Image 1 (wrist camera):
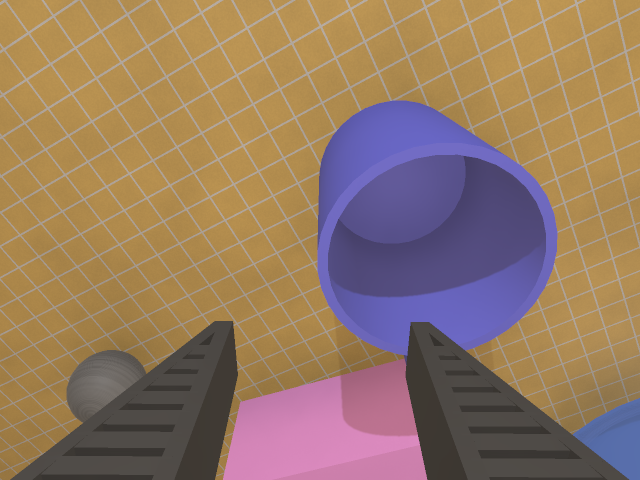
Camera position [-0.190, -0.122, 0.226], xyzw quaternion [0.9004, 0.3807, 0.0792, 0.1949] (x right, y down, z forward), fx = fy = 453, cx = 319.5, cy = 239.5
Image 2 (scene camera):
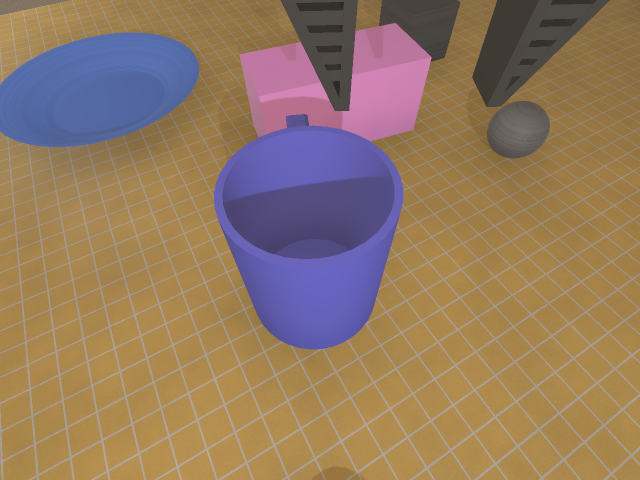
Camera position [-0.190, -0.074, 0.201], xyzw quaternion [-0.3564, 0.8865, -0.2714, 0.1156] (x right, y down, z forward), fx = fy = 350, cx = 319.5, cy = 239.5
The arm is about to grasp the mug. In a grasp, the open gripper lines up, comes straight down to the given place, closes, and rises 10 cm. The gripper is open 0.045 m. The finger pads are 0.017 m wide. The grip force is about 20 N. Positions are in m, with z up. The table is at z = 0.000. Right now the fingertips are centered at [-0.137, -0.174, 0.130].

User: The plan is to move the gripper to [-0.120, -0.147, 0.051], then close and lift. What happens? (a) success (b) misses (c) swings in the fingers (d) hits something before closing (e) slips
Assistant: d

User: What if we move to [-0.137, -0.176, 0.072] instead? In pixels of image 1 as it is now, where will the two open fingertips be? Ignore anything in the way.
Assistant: [259, 255] and [378, 256]

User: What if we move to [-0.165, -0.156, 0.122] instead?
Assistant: [203, 221] and [385, 222]
